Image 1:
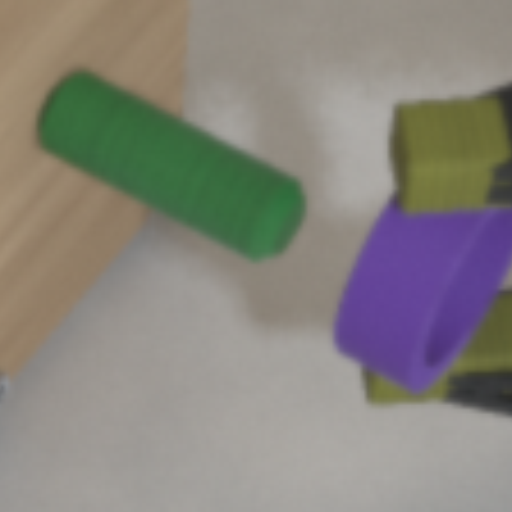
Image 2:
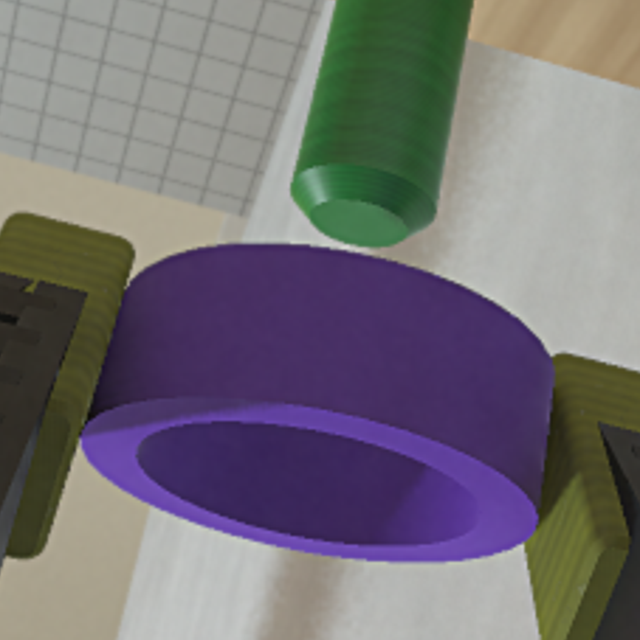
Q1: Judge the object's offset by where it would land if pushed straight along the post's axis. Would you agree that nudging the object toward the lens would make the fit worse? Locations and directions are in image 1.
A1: No

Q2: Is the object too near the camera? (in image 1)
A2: No

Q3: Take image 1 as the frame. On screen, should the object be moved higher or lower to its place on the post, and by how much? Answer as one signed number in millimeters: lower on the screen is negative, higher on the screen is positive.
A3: -4.3 mm

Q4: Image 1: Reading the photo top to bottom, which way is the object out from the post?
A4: Toward the top
